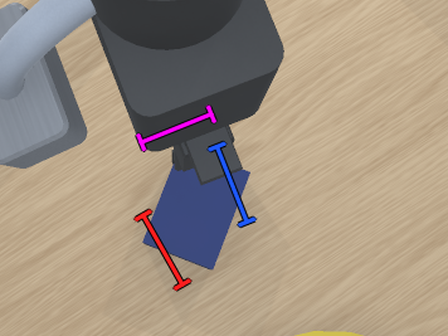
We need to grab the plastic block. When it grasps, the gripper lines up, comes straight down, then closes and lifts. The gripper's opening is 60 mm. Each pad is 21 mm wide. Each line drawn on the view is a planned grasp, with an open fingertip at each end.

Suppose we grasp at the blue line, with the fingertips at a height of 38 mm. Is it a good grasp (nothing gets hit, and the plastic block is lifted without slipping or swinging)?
No
